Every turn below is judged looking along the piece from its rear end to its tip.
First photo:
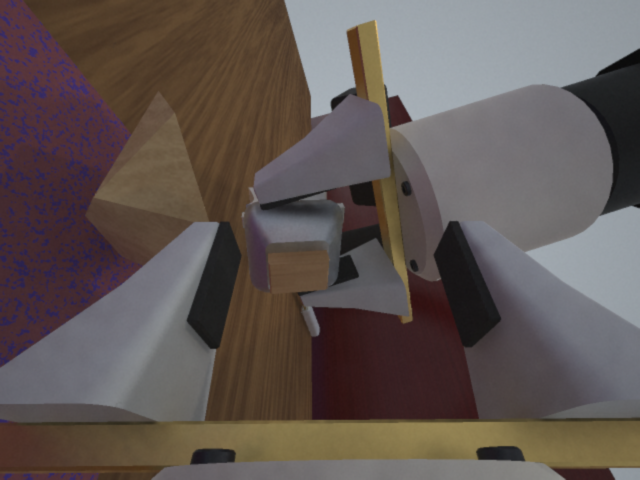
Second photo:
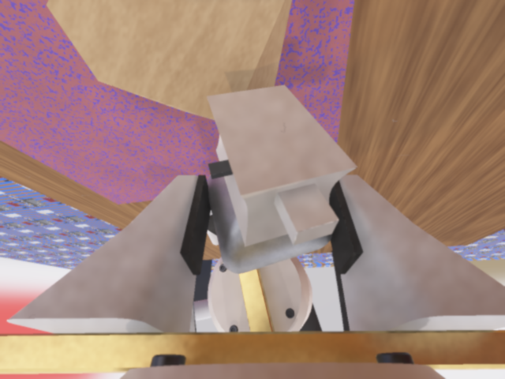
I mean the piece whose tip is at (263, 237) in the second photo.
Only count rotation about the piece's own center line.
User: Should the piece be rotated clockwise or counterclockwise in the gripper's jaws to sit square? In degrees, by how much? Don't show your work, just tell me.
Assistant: 17 degrees clockwise
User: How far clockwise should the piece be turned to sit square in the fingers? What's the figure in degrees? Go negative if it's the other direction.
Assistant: 17
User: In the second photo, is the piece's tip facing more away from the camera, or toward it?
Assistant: away
